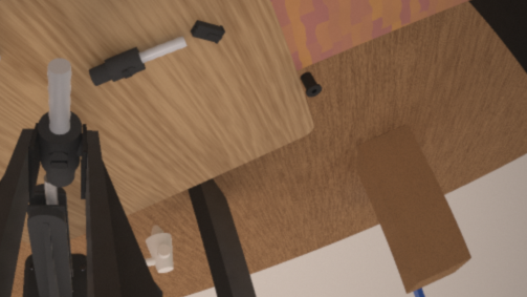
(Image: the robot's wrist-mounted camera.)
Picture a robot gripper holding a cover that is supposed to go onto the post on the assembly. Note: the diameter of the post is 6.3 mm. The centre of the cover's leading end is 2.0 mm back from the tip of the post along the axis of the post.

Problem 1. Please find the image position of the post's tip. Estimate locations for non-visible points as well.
x=50, y=178

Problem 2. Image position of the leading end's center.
x=60, y=175

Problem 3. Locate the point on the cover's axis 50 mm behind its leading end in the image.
x=59, y=109

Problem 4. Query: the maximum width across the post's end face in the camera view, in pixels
13 px

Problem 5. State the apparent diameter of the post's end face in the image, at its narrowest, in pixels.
10 px

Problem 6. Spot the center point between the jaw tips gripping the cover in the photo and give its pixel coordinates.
x=60, y=144

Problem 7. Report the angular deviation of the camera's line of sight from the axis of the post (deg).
36°

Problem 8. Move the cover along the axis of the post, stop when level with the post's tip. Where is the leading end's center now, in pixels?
x=60, y=177

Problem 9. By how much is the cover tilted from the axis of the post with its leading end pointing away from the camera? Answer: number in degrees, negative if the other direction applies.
5

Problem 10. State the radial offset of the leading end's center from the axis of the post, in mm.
5.3 mm
